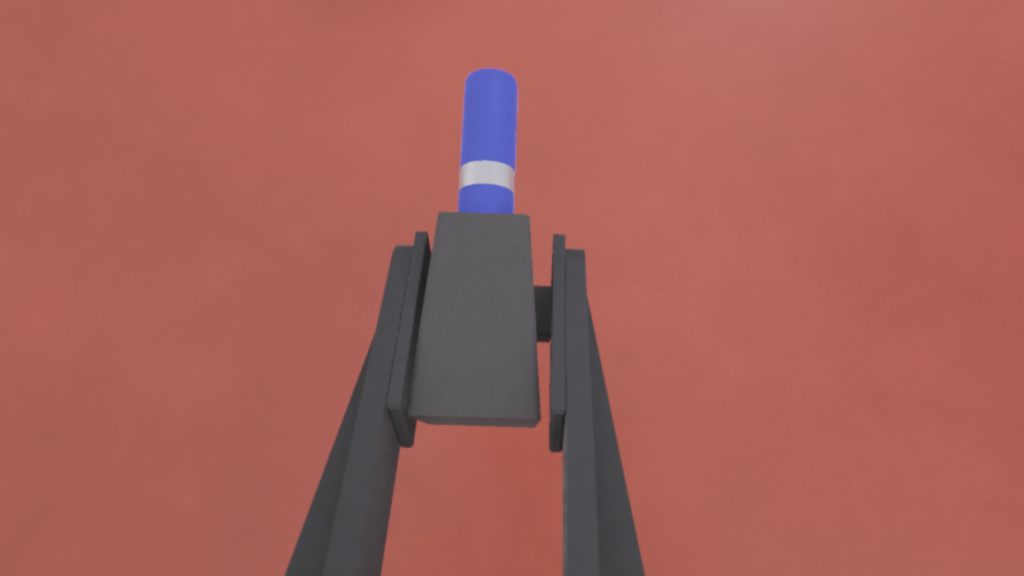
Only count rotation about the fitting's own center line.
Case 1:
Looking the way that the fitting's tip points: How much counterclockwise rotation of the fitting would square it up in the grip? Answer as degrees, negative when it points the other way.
2.1
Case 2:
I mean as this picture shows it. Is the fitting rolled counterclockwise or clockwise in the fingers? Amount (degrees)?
2.1 degrees clockwise
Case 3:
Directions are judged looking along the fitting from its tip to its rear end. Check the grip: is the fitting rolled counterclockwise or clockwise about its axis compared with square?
Counterclockwise
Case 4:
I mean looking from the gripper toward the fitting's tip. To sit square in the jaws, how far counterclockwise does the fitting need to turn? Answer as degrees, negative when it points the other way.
2.1
